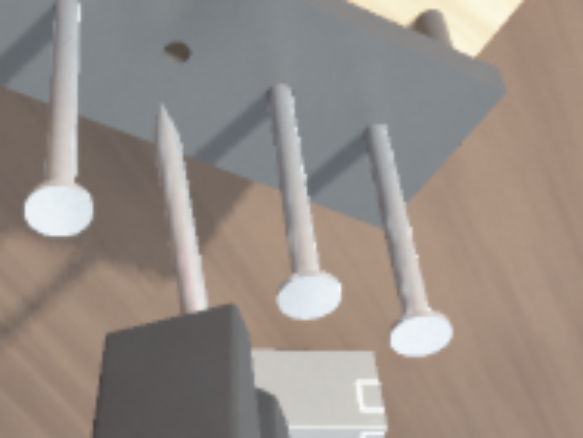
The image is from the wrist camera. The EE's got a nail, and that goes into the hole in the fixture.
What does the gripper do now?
Swing the nail's tail end 5 deg left and 17 deg to the near side, pivoting on its tip. Move the nail 3 mm right and 1 mm to the near side. Then guide it straight in.

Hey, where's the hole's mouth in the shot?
(176,53)

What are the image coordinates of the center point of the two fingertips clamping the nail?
(199,371)

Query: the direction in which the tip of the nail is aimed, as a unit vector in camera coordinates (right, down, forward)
[-0.12, -0.90, 0.41]

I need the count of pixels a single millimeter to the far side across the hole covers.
5.8

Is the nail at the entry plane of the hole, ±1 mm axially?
No

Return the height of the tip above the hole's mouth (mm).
10 mm

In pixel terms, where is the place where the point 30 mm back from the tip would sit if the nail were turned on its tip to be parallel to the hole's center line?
(167,257)

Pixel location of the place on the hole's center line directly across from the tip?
(179,95)

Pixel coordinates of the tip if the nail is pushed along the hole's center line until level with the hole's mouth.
(159,62)

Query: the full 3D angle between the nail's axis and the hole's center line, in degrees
17 deg
